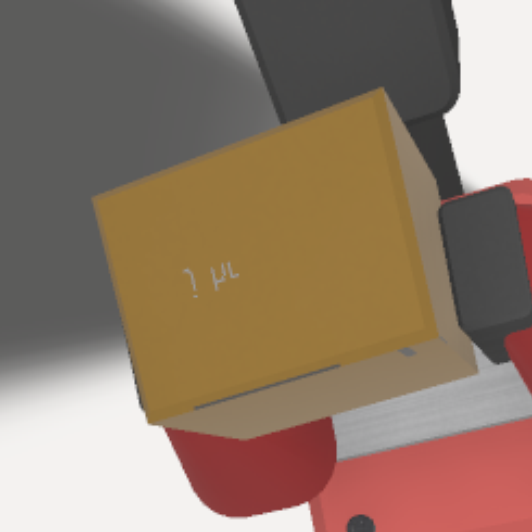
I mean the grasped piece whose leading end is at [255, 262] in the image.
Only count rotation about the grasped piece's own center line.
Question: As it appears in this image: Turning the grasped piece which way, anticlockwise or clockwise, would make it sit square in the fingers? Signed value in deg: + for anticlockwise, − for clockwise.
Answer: -2
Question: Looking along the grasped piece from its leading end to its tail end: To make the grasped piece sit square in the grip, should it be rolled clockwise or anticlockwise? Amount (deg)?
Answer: clockwise, 2 degrees
